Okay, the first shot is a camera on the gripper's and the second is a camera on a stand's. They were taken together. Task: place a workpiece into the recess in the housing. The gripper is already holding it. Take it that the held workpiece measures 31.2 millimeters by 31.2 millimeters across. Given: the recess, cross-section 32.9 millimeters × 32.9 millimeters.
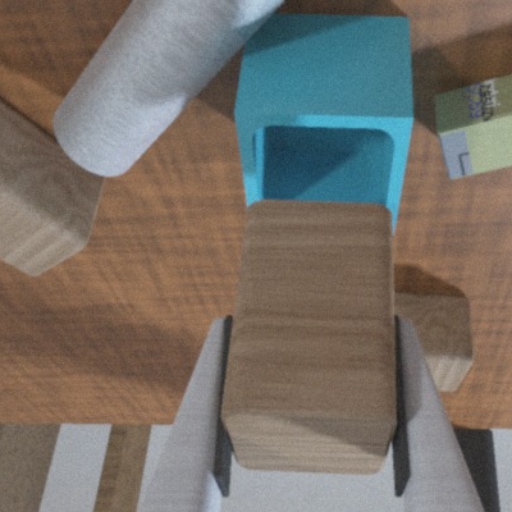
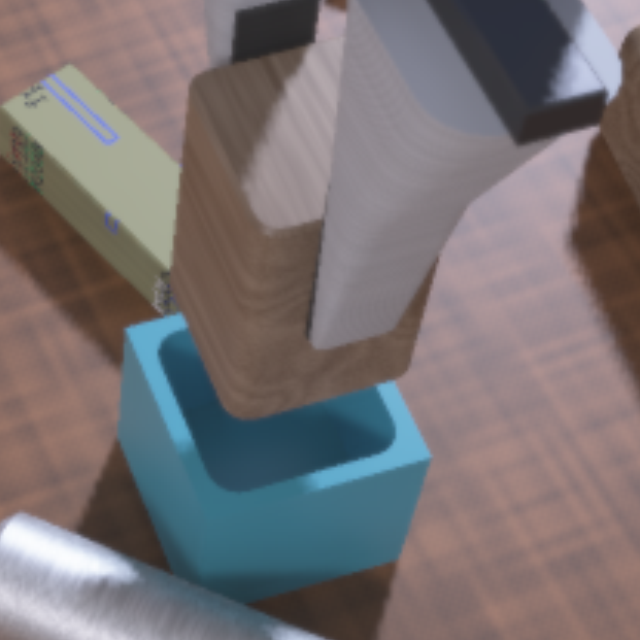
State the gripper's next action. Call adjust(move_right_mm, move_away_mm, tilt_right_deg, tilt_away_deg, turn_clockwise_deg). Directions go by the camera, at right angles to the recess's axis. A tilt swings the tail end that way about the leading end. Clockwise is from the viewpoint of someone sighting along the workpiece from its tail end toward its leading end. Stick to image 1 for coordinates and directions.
adjust(0.0, 0.2, 0, 0, 0)
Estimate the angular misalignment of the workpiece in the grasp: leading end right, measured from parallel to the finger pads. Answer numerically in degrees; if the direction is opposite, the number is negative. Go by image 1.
2
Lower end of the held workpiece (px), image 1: (319, 246)
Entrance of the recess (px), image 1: (322, 180)
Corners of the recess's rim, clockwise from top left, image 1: (250, 124), (397, 129), (383, 227), (261, 223)
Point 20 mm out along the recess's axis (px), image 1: (319, 244)
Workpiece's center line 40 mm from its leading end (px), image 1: (311, 404)
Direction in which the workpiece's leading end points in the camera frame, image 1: [0.04, -0.88, 0.48]
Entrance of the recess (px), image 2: (275, 391)
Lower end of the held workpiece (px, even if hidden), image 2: (287, 322)
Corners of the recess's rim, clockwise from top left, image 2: (149, 338), (328, 289), (406, 446), (218, 499)
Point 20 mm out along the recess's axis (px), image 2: (288, 324)
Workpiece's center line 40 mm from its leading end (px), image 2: (316, 167)
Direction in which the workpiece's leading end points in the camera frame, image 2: [0.02, 0.58, 0.82]
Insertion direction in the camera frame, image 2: [0.02, 0.58, 0.82]
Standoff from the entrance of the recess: 21 mm
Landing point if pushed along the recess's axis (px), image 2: (274, 391)
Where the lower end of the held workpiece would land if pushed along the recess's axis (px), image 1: (322, 180)
